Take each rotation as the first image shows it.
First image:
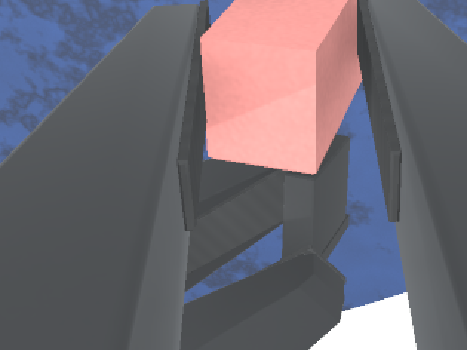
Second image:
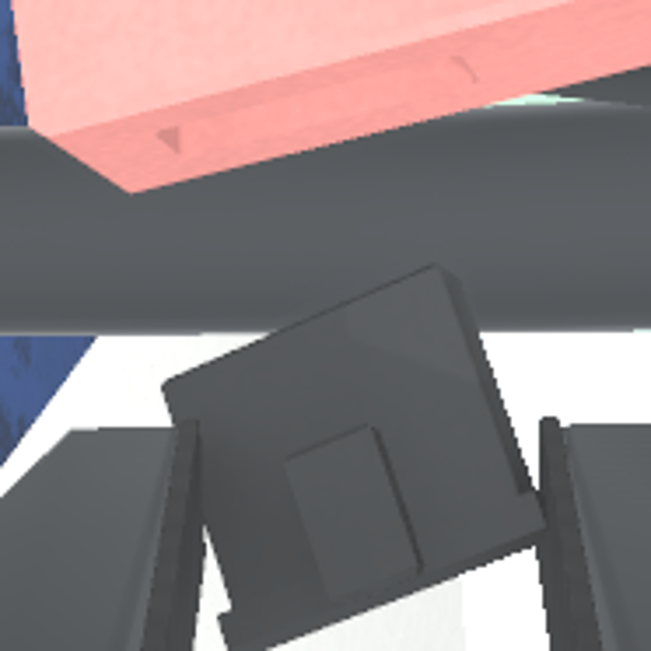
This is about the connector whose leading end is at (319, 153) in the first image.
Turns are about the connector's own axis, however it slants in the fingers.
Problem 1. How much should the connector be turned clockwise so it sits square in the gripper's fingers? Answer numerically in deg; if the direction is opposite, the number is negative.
-20
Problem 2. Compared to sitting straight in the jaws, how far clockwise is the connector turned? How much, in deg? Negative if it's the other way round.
+20
